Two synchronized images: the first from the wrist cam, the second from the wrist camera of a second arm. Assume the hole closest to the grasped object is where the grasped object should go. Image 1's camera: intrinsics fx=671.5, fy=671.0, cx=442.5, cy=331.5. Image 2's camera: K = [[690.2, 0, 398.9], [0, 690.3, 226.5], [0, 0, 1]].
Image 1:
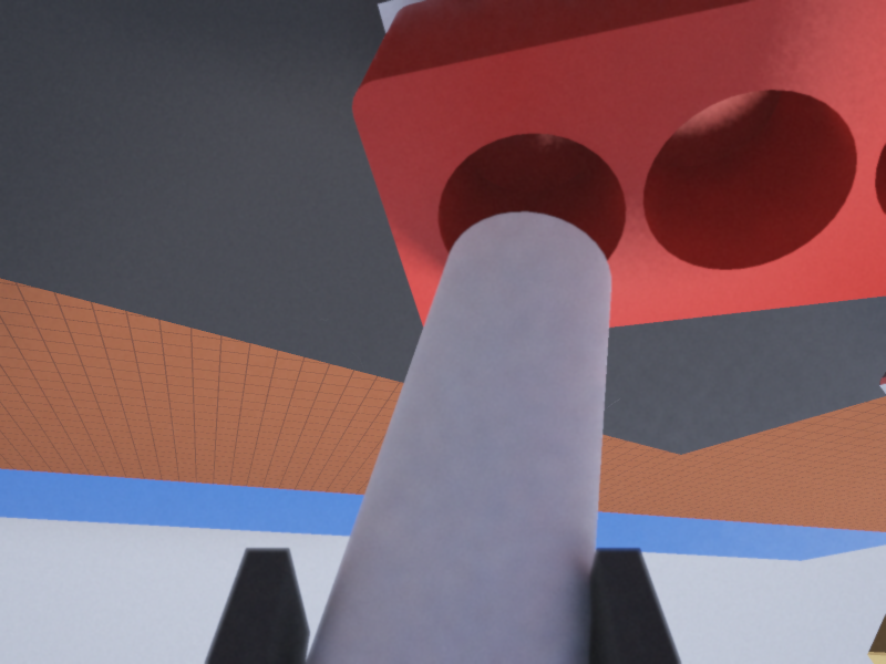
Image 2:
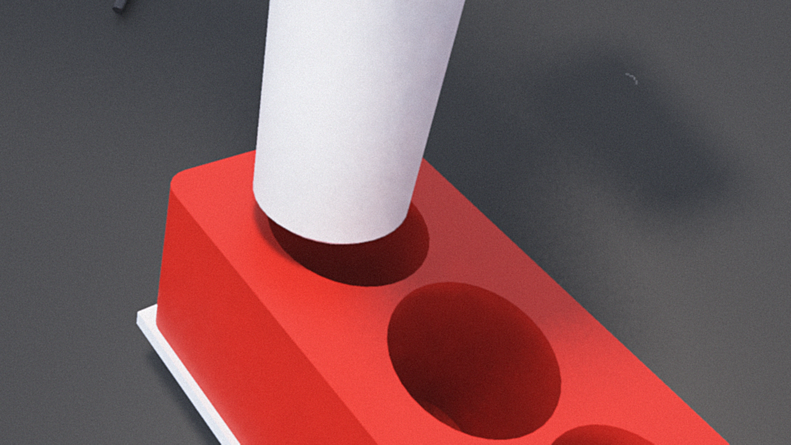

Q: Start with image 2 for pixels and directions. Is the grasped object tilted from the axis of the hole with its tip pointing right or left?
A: Right
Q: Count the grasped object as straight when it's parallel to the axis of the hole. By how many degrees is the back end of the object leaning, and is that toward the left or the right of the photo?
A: 6°, toward the left.
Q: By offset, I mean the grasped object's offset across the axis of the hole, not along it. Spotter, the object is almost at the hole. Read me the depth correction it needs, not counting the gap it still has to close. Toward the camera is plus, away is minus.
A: -4.6 mm
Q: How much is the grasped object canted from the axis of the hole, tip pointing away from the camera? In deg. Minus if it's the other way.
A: -4
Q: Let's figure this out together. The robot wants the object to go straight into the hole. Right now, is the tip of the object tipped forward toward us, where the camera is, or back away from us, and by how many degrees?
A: Forward toward us, 4 degrees.
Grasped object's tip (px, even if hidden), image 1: x=528, y=275
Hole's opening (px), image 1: x=530, y=221
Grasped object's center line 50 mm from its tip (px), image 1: x=484, y=491
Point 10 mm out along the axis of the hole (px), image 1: x=530, y=249
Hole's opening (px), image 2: x=350, y=221
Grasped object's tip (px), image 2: x=331, y=199
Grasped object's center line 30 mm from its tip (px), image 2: x=354, y=67
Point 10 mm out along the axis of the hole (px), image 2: x=362, y=188
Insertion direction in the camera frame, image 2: [-0.30, 0.69, 0.66]
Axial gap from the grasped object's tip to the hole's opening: 8.4 mm
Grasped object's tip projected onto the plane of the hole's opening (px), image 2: x=321, y=227
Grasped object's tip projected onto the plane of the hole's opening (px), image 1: x=528, y=251
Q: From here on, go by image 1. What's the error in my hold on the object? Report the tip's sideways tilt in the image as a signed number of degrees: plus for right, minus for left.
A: 7°
